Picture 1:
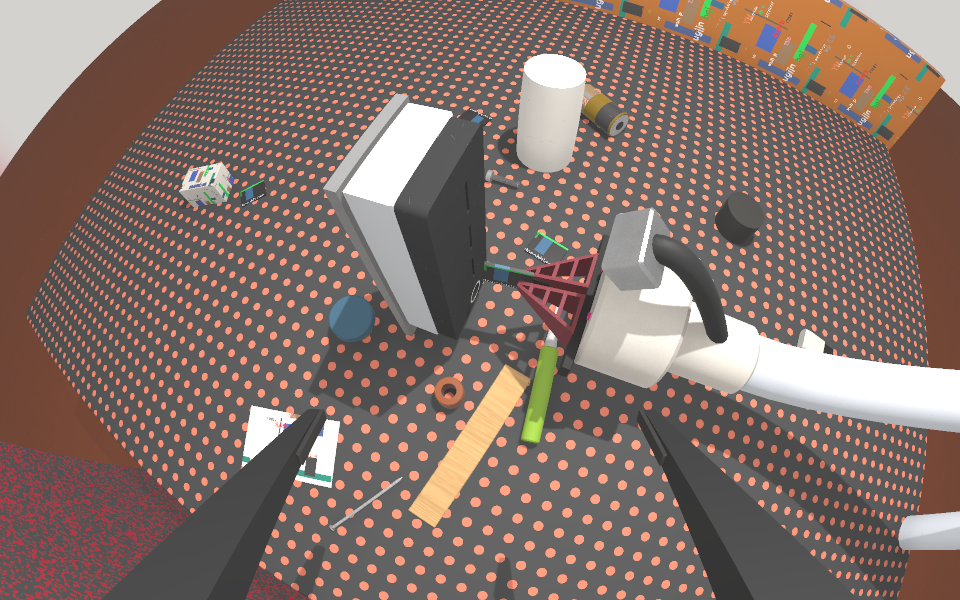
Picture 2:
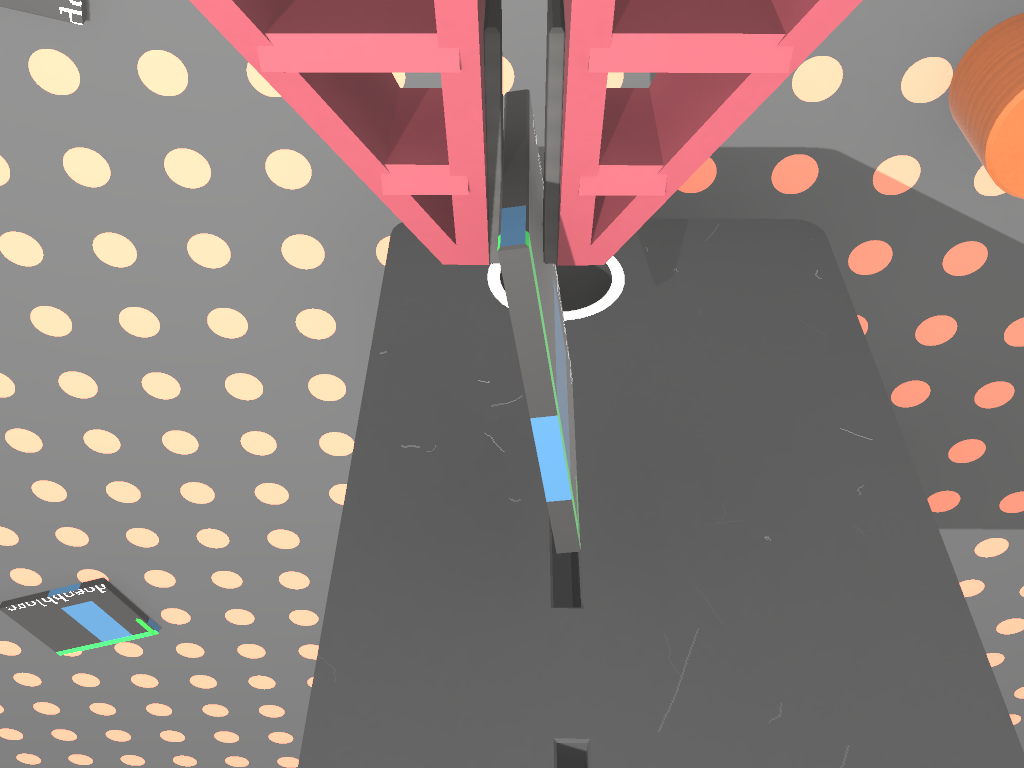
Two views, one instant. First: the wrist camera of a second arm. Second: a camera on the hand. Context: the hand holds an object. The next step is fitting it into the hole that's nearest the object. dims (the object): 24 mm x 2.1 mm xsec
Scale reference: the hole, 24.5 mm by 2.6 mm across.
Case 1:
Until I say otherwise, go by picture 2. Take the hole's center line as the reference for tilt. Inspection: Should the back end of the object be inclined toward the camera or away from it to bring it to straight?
The back end should be inclined 2° toward the camera.
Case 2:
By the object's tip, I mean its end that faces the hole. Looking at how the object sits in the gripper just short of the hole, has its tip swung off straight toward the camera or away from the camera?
Its tip has swung 2° toward the camera.
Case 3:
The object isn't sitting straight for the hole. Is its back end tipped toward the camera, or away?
Away
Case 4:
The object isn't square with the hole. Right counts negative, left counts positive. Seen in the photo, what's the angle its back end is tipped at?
9°
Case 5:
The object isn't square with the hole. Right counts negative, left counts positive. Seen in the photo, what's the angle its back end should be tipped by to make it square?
-9°
